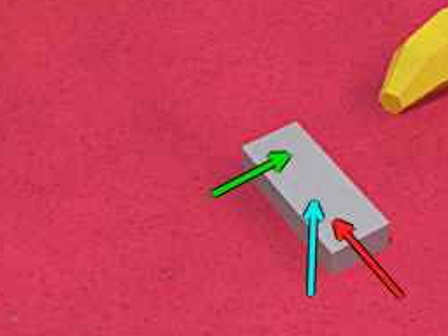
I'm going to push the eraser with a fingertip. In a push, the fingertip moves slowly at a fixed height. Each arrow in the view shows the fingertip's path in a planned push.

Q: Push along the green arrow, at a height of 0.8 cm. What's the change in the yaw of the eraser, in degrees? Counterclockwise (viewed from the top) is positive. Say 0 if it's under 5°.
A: -31

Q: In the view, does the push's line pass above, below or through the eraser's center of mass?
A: Above it

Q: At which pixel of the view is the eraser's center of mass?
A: (313, 195)

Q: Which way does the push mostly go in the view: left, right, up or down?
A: right
